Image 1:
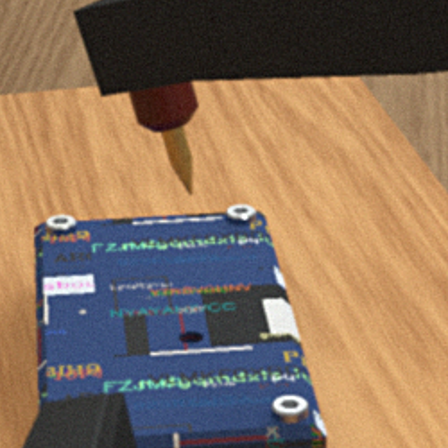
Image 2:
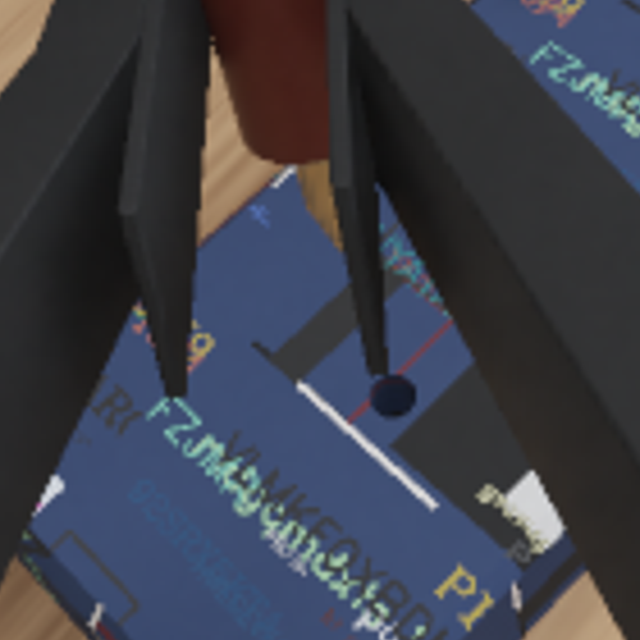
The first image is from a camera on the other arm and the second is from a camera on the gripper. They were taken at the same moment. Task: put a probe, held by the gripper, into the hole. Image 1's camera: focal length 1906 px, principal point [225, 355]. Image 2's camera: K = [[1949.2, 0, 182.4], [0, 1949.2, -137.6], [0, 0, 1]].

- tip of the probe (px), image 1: [190, 194]
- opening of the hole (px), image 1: [190, 337]
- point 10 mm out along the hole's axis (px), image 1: [189, 287]
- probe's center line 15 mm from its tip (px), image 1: [167, 112]
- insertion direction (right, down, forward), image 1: [0.02, 0.87, 0.48]
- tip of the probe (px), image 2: [343, 251]
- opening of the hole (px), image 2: [392, 395]
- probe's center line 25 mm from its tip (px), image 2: [278, 17]
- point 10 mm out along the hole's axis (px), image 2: [379, 344]
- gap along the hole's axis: 28.7 mm
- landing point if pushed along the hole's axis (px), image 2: [386, 411]
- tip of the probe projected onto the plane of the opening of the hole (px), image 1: [195, 341]

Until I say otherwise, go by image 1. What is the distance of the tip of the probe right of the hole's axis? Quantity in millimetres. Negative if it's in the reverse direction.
0.8

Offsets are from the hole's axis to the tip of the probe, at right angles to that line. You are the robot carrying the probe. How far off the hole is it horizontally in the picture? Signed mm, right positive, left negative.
+0.8 mm

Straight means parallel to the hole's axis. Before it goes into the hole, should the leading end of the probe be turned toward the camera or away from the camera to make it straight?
away

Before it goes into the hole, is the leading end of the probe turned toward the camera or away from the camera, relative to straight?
toward

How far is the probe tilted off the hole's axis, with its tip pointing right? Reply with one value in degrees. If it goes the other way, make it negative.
14

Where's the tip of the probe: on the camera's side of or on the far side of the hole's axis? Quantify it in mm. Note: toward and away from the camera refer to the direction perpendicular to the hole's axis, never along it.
camera's side, 1.5 mm

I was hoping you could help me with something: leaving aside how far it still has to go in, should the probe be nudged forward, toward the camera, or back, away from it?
back
